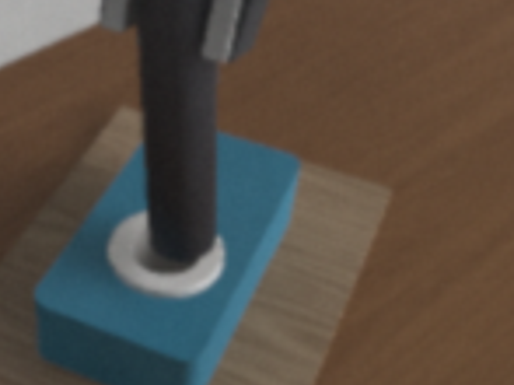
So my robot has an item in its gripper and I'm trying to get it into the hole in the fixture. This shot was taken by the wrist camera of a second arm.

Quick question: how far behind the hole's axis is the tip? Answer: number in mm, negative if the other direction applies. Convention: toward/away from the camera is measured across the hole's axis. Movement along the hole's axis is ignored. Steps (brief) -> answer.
Tip at x=182, y=238, hole at x=166, y=248
Gap along the axis ≈ 7.1 mm
Pushed straight in, it lands at x=180, y=254
Its miss has a component of 4.9 px toward the viewer
Scale that way ≈ 2.4 px/mm
Offset = 4.9 / 2.4 = 2.0 mm
Final answer: -2.0
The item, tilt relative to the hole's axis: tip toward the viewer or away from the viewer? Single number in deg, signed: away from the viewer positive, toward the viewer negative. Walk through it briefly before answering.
Tip at x=182, y=238
50 mm back along its center line: x=178, y=96
If it were straight, that would be at x=195, y=101
The difference has a component of 4.6 px away from the viewer
At about 2.33 px/mm, that's 4.6 / 2.33 = 2.0 mm
Its top leans asin(2.0 / 50) = 2° that way, so its tip points toward the viewer
Final answer: -2
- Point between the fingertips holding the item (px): x=176, y=36
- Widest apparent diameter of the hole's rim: 72 px
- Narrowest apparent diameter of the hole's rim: 51 px
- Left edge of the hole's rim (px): x=130, y=245
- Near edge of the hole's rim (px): x=163, y=274
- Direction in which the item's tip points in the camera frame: [0.09, 0.76, 0.64]
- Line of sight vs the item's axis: 47°
